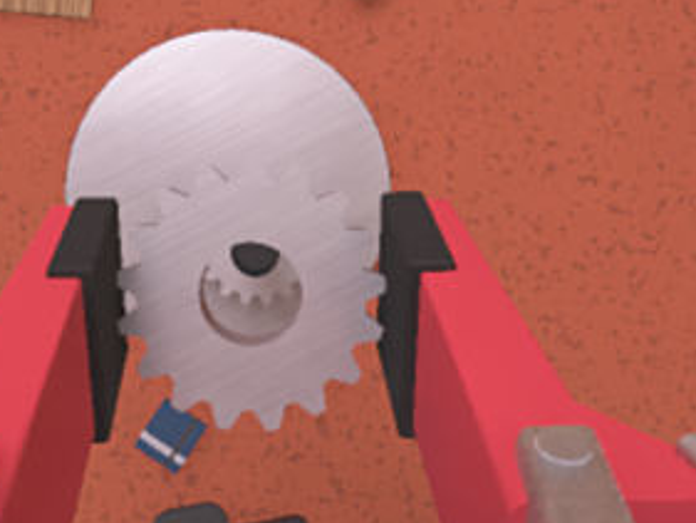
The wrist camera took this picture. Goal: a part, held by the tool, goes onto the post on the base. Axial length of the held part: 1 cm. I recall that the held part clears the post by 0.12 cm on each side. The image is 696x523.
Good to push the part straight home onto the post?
Yes. It's lined up and straight, so slide it straight on.
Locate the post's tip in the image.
[255, 253]
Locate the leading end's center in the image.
[251, 286]
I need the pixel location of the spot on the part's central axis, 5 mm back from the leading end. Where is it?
[250, 290]
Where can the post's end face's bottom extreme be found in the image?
[255, 269]
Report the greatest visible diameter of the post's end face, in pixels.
34 px
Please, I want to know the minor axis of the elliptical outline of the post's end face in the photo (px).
33 px
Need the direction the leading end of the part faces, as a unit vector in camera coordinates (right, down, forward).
[0.03, 0.04, 1.00]
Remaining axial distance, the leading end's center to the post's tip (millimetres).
Hard to tell when looking along the axis: roughly 77 to 101 mm. A look from the side would settle it.
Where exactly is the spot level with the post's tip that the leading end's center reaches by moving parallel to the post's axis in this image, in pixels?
[257, 250]
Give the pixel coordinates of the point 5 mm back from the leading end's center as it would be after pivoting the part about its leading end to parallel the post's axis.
[250, 290]
